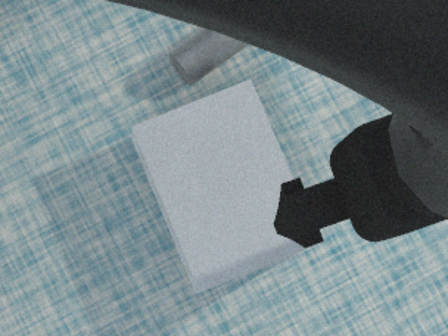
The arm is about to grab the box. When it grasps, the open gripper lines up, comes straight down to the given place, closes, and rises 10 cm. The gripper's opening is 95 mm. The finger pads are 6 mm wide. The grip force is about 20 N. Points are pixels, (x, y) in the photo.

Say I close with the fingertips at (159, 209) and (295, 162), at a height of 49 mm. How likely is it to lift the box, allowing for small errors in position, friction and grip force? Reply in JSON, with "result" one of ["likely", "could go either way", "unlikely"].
{"result": "could go either way"}
